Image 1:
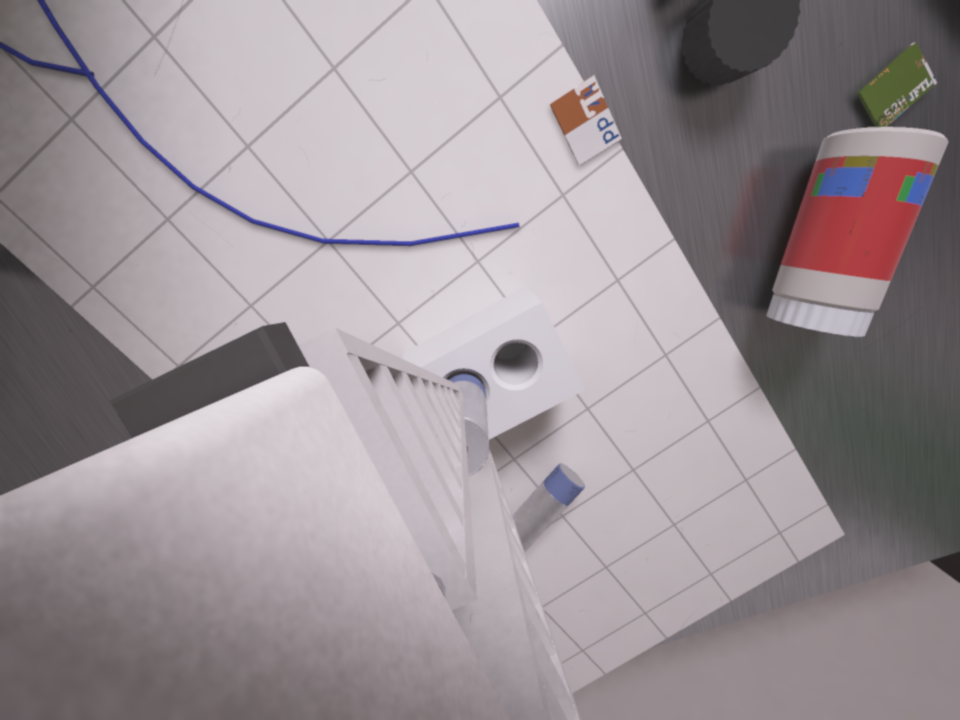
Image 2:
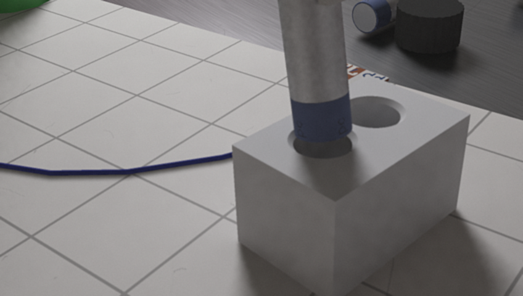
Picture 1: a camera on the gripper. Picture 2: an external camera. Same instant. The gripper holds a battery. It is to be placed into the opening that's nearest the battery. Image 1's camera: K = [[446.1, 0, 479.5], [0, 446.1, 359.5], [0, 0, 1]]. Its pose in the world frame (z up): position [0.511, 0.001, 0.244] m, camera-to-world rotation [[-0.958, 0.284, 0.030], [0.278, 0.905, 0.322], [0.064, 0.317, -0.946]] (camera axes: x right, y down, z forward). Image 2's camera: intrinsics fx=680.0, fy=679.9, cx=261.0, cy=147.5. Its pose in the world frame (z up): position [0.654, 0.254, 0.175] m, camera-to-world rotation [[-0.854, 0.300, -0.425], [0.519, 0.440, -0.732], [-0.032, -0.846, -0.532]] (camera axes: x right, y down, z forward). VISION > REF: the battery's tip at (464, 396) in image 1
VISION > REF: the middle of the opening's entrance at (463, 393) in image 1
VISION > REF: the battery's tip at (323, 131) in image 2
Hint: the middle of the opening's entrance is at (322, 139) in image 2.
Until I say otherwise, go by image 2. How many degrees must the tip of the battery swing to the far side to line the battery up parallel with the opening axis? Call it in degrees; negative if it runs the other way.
+8
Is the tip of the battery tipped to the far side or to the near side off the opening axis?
near side
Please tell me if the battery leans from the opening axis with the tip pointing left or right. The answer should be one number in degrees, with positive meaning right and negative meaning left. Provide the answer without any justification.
+7
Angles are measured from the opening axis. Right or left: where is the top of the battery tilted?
left
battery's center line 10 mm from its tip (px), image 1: (463, 401)
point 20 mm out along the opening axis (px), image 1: (464, 410)
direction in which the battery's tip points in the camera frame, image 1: [0.00, -0.16, 0.99]
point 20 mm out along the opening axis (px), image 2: (323, 90)
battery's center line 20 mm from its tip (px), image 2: (317, 78)
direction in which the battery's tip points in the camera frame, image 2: [0.14, 0.91, 0.40]
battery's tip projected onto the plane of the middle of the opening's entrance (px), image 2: (323, 139)
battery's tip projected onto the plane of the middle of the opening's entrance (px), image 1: (463, 393)
